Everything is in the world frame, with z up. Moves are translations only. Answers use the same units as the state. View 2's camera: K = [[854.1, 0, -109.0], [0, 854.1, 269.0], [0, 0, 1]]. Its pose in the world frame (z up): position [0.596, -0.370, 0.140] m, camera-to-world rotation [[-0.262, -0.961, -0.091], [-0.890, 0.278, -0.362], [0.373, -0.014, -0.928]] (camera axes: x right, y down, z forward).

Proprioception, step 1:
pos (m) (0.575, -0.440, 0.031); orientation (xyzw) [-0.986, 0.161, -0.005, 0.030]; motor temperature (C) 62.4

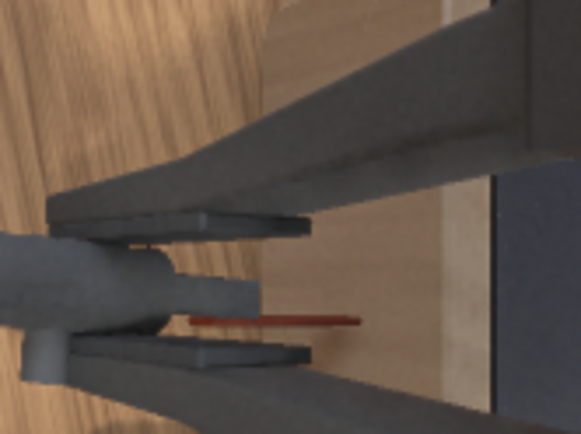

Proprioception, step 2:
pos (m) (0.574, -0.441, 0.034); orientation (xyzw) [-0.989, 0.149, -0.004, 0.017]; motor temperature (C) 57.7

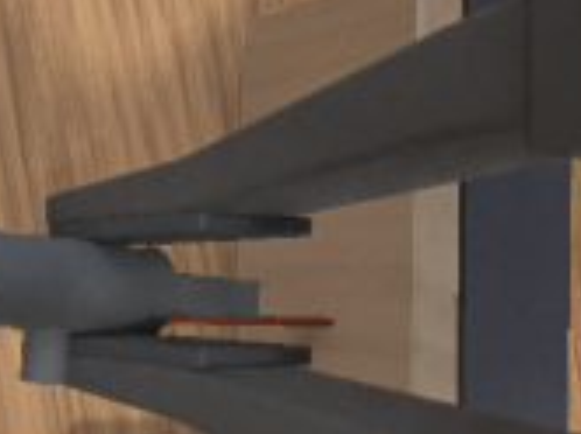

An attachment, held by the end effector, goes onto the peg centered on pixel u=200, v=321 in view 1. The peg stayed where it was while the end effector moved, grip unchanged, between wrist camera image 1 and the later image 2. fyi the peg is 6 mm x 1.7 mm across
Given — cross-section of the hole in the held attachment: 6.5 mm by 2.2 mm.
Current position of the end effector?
(0.574, -0.441, 0.034)

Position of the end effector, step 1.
(0.575, -0.440, 0.031)
